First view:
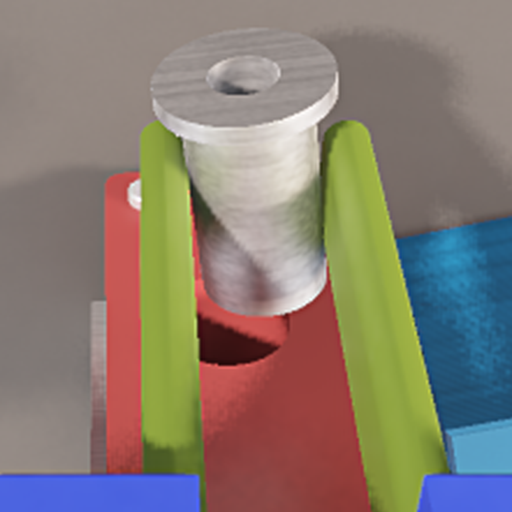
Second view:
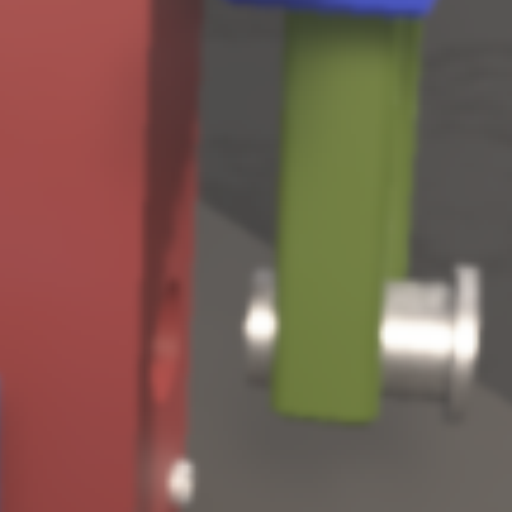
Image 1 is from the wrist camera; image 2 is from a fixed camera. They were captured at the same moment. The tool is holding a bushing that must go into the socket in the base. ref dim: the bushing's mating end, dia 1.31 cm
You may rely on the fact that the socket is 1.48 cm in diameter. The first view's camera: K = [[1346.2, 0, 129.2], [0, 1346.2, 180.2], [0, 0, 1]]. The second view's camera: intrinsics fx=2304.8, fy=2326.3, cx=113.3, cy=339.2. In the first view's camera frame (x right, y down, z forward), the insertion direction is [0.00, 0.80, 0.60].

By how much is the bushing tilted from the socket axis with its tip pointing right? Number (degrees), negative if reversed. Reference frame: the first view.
8.0

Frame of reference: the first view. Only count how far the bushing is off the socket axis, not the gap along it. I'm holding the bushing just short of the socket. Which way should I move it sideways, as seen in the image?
Left.

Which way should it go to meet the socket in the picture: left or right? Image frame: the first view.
Left

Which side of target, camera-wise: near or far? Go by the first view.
Near.

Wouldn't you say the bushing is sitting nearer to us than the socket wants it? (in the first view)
Yes

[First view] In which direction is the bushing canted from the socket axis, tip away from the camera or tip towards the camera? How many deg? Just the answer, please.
0.1° towards
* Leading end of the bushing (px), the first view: [264, 274]
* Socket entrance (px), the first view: [224, 319]
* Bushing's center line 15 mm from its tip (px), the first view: [252, 158]
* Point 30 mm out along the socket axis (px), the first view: [236, 95]
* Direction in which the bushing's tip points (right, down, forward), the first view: [0.14, 0.81, 0.58]
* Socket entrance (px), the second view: [167, 341]
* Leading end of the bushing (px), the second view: [251, 327]
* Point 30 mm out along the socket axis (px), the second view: [421, 373]
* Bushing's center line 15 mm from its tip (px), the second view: [382, 338]
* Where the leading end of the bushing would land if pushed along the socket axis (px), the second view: [161, 316]
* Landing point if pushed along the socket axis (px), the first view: [258, 347]

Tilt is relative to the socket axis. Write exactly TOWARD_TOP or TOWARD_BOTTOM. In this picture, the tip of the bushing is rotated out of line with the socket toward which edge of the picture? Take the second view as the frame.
TOWARD_BOTTOM

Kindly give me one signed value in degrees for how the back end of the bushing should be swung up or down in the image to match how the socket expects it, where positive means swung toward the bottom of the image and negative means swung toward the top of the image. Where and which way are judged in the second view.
+2.3°

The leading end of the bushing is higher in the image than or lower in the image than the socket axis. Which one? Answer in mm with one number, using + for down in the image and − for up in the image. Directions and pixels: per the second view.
-3
